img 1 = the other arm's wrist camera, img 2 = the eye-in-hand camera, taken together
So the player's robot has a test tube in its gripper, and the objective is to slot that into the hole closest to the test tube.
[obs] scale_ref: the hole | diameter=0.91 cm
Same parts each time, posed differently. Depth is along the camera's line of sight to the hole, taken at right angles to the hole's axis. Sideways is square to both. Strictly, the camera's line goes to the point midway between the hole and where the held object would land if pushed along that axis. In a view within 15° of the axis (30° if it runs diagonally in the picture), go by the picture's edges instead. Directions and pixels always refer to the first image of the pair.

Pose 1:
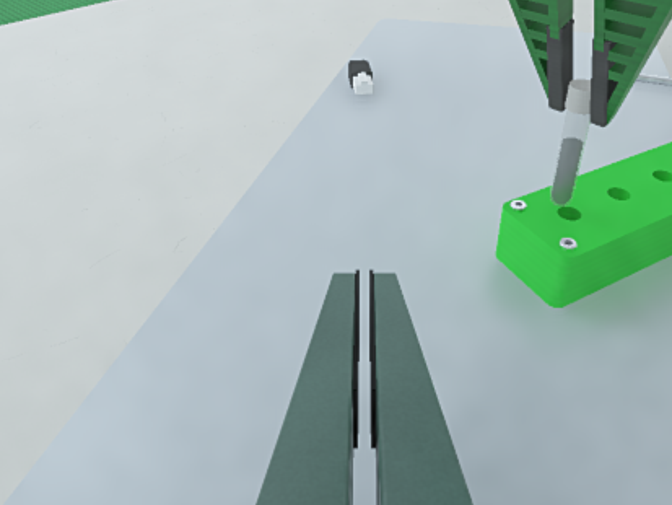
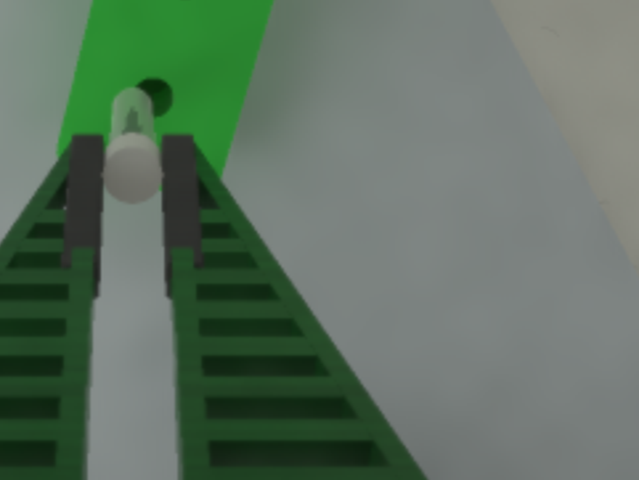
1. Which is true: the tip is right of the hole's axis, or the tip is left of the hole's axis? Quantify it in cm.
left, 0.44 cm
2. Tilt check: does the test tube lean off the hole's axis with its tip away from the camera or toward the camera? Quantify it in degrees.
0°
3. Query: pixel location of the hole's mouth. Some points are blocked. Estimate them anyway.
[569, 213]

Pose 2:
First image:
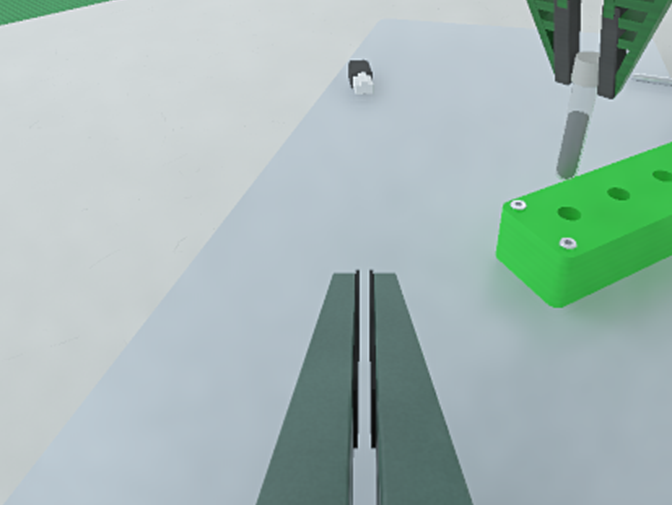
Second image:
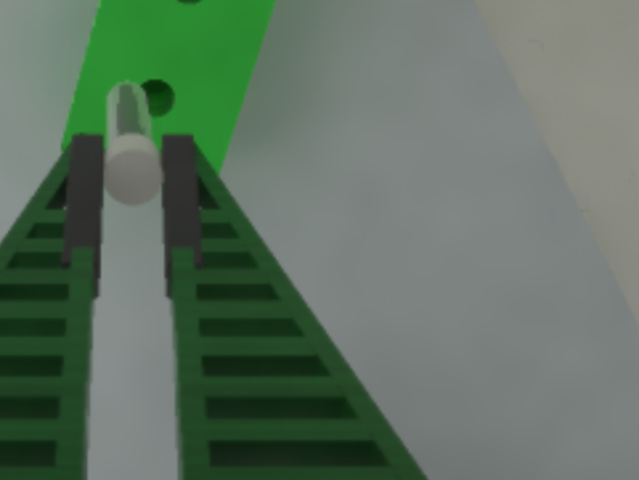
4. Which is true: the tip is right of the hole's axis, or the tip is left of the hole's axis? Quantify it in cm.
left, 0.46 cm
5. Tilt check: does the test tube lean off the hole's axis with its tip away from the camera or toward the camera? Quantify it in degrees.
away, 3°
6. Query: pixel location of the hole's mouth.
[569, 213]

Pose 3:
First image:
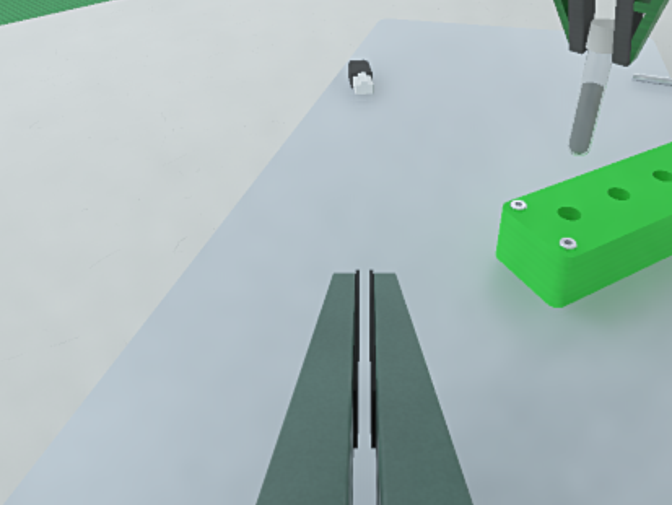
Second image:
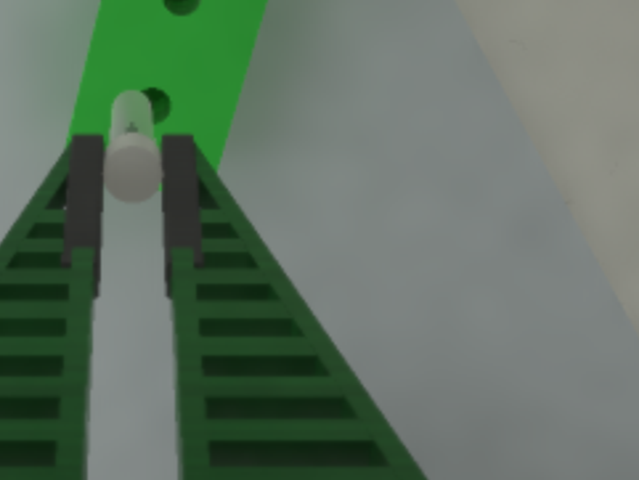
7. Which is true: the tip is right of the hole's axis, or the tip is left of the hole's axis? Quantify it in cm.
left, 0.21 cm
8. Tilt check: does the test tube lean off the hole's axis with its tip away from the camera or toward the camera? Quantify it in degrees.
toward, 1°
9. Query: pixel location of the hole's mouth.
[569, 213]

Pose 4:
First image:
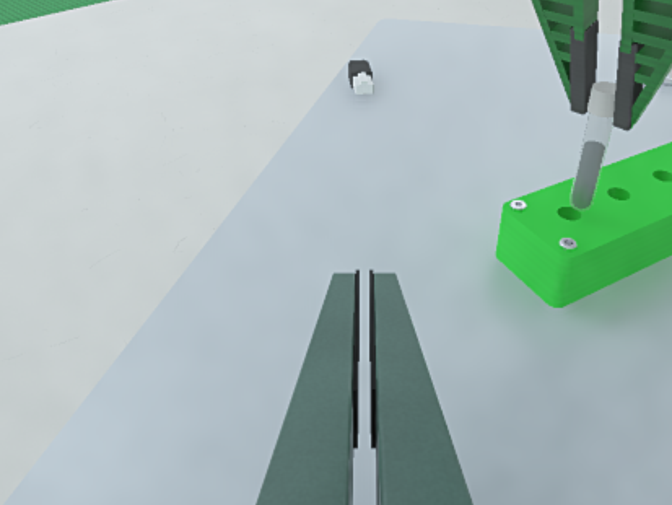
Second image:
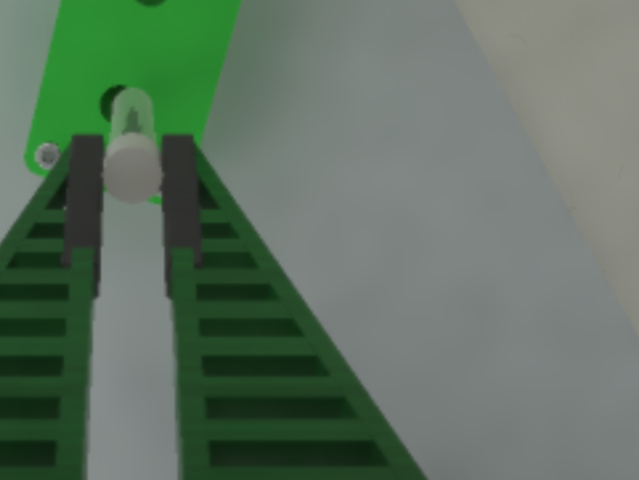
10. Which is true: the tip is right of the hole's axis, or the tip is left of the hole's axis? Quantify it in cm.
right, 0.31 cm
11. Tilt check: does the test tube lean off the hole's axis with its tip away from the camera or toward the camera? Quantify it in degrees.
0°
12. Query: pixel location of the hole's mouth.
[569, 213]
